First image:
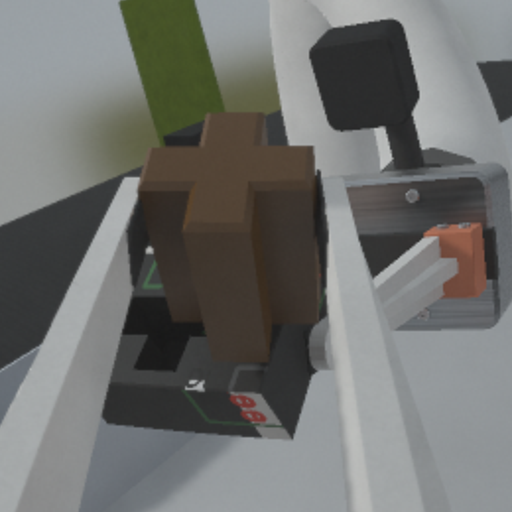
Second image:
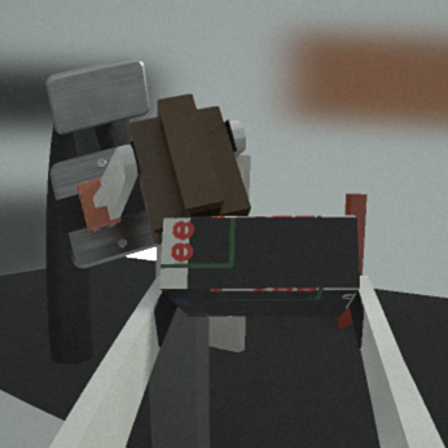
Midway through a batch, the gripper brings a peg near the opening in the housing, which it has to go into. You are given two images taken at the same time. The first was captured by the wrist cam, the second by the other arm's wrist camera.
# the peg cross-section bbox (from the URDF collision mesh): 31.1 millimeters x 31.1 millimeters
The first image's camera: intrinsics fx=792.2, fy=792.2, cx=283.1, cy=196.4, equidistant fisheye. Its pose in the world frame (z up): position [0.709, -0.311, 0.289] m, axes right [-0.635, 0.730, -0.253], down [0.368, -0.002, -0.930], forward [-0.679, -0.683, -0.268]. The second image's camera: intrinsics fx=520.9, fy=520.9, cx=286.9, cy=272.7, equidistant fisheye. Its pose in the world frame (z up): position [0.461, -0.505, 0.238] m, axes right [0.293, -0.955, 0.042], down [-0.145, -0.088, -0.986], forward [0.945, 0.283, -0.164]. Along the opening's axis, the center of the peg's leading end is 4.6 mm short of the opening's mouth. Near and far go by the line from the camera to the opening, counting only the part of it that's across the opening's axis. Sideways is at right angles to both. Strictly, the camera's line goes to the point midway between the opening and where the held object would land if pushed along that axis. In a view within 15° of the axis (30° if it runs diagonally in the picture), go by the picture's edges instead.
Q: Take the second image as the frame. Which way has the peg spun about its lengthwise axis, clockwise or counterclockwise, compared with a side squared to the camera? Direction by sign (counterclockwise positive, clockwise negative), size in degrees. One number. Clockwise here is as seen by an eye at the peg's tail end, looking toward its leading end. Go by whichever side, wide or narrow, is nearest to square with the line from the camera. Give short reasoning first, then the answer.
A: Across its leading end, its midline runs from (158, 239) to (246, 219)
Square to the camera, that would run from (159, 242) to (246, 216)
So it's rolled about 9° counterclockwise
So: 9

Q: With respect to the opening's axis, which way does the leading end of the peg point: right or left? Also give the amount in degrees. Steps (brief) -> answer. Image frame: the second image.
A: Leading end at (202, 229)
30 mm back along its center line: (180, 148)
If it were straight, that would be at (207, 144)
The difference has a component of 26.7 px left
At about 2.98 px/mm, that's 26.7 / 2.98 = 9.0 mm
Its tail end leans asin(9.0 / 30) = 17° that way, so its leading end points right
So: right, 17°

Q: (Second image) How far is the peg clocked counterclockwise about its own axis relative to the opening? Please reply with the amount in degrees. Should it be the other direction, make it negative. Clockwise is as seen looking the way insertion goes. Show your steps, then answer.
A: Across its leading end, its midline runs from (158, 239) to (246, 219)
Matched to the opening, that would run from (159, 242) to (246, 215)
So it's rolled about 12° counterclockwise
So: 12

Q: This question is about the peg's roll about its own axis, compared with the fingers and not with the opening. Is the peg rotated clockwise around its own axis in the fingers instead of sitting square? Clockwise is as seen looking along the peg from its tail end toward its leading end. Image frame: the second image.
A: yes

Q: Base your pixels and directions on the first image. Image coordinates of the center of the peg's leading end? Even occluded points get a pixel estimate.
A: (247, 304)

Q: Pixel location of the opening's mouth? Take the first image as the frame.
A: (177, 315)

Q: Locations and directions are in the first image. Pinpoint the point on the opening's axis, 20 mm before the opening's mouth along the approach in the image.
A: (137, 258)

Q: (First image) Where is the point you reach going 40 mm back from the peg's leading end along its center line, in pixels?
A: (226, 169)

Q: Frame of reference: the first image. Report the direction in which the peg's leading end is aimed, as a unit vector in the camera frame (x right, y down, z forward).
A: [0.06, 0.71, 0.71]

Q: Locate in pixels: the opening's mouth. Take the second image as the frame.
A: (269, 242)

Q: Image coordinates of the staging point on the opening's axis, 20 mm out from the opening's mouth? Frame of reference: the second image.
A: (269, 182)

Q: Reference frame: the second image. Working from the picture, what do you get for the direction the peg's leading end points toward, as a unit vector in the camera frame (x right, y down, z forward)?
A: [0.31, 0.92, -0.23]

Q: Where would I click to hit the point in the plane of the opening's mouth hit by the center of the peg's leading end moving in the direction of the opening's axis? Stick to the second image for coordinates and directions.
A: (202, 243)

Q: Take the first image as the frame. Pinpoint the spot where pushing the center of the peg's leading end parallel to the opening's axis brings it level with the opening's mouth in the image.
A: (255, 317)
